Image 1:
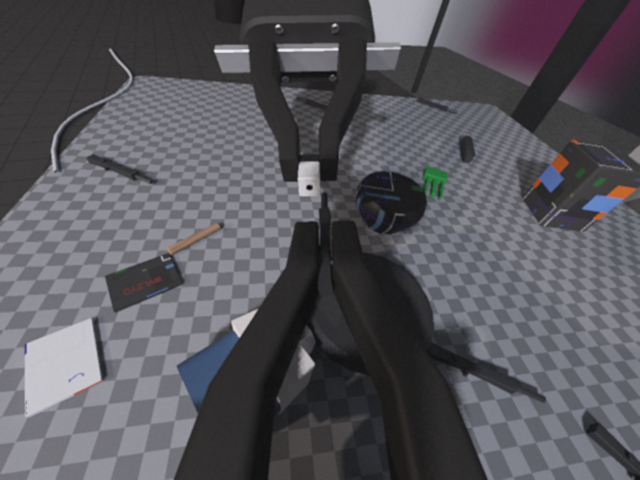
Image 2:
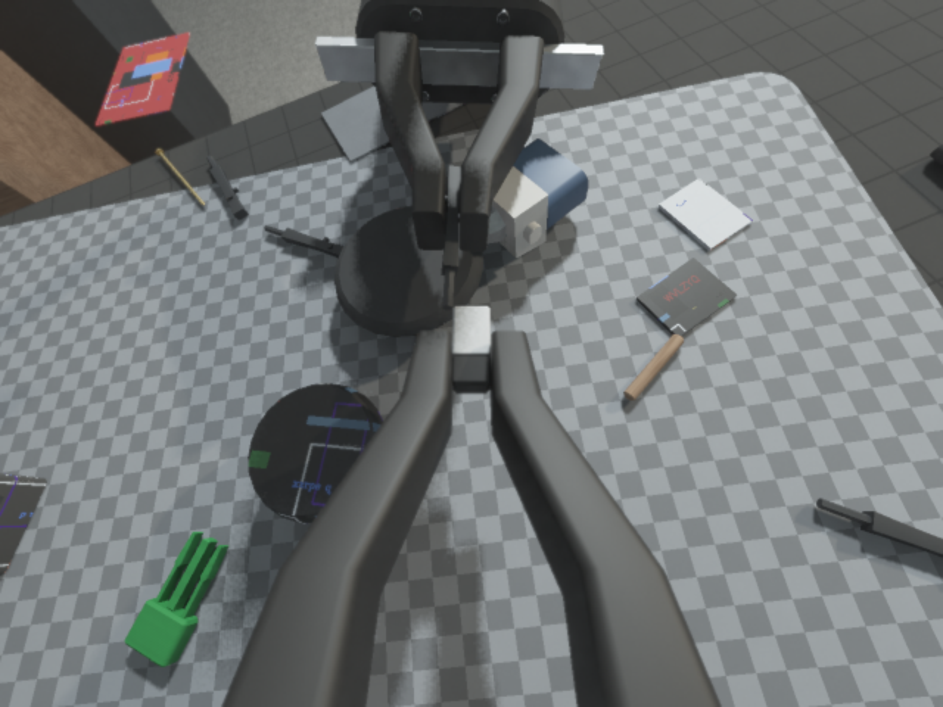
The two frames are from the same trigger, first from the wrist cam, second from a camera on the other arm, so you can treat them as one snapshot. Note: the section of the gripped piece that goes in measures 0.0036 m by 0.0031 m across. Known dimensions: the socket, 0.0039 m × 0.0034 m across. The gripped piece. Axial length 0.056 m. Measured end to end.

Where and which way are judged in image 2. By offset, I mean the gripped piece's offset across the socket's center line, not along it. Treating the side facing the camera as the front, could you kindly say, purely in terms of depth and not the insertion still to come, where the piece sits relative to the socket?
Behind it

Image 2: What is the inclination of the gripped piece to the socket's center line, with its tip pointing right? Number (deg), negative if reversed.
-1

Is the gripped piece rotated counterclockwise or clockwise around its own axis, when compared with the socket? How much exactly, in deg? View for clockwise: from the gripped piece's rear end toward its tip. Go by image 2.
Unclear from this view: probably between 17° clockwise and 24° counterclockwise. I'd look again from closer, or from another side.
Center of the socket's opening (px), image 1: (309, 187)
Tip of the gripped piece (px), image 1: (324, 194)
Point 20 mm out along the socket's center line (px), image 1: (309, 213)
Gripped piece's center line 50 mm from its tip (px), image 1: (325, 277)
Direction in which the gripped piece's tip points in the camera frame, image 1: [0.00, -0.74, 0.67]
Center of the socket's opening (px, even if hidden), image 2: (471, 314)
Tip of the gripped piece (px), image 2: (447, 307)
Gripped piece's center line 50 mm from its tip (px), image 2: (453, 185)
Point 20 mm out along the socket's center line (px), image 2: (471, 259)
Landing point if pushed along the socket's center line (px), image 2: (447, 317)
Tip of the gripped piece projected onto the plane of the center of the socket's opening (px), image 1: (324, 190)
